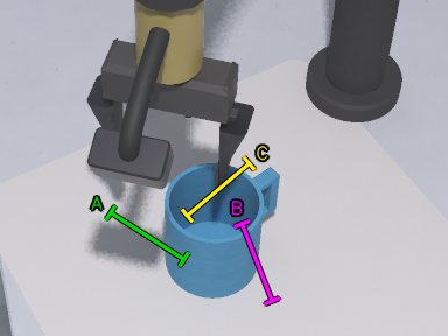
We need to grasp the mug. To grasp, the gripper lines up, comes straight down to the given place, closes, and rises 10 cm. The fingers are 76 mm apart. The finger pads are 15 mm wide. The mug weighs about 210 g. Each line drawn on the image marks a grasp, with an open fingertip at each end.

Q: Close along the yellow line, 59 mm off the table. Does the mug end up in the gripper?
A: Yes.
